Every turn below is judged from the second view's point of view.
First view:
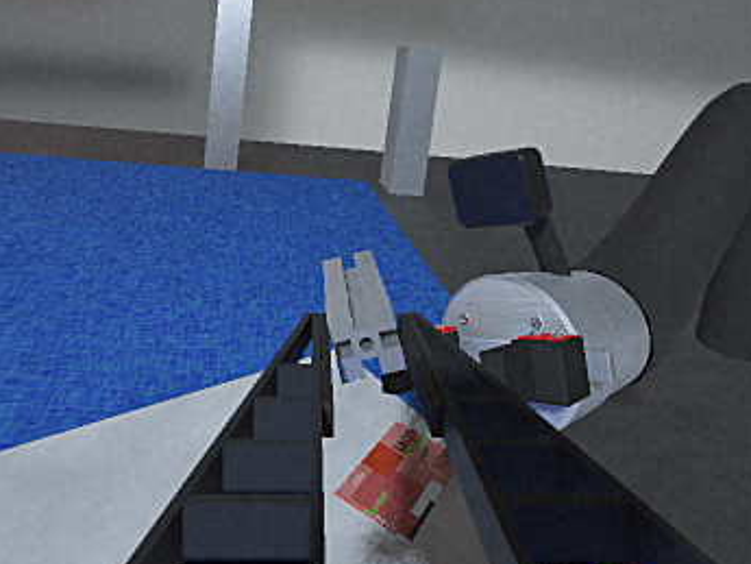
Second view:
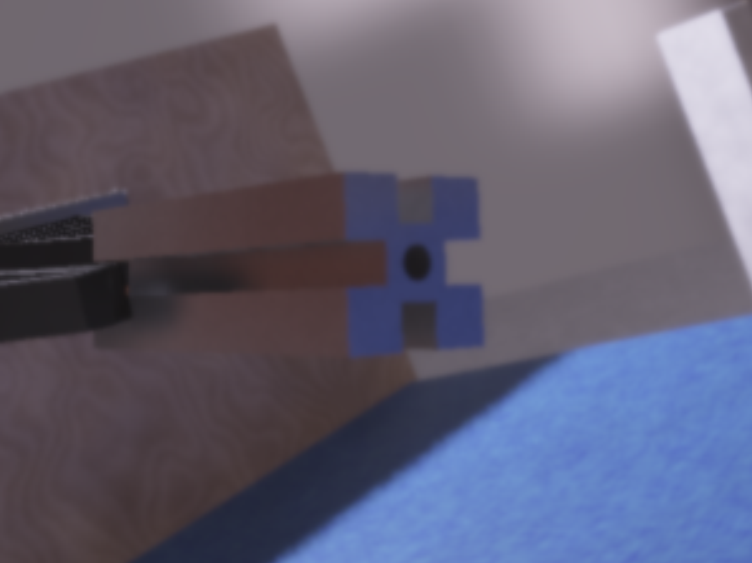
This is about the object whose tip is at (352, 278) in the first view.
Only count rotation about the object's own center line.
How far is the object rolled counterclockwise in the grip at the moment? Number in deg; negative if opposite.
-13

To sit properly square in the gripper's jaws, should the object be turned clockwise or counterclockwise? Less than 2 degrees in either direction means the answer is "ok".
Counterclockwise
